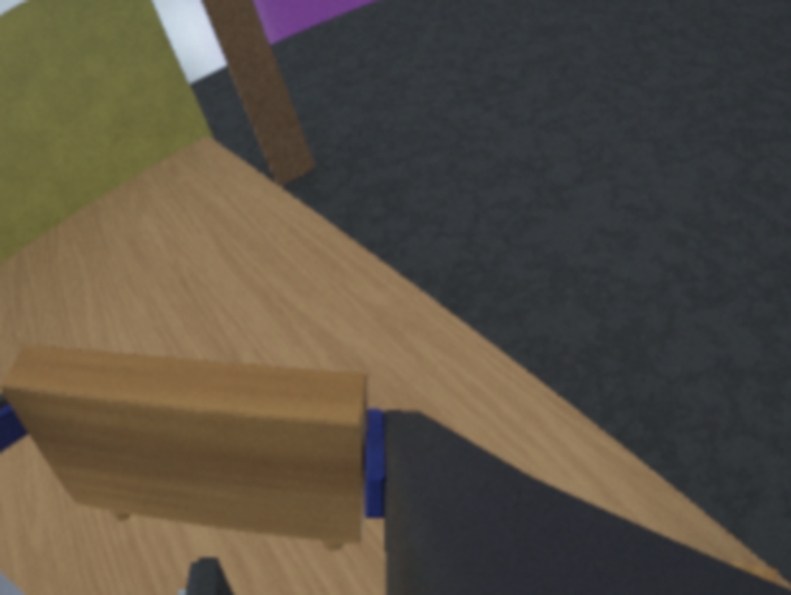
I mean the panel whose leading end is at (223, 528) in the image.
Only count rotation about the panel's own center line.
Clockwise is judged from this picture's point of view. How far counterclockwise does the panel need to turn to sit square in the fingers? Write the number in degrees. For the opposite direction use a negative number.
4
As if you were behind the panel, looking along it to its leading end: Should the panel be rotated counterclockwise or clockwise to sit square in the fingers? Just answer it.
counterclockwise
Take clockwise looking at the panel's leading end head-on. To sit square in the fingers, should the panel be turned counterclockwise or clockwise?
clockwise
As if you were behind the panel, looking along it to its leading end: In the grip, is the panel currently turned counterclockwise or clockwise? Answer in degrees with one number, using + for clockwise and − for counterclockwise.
4
